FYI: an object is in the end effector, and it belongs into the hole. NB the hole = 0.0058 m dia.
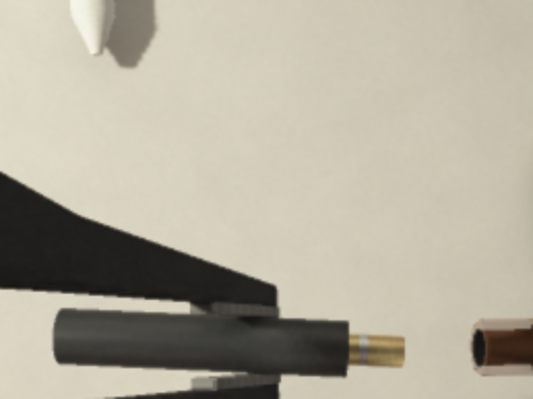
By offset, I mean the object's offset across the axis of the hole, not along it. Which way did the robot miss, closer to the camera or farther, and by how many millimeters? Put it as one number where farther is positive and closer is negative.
+6.3 mm
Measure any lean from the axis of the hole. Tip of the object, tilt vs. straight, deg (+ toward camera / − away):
5°
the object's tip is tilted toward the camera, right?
yes
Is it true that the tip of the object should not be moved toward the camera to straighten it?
Yes
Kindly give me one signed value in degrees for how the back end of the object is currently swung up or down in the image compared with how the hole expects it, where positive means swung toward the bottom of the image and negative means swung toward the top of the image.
-3°
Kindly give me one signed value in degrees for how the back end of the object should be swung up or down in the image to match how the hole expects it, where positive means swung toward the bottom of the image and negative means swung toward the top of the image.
+3°
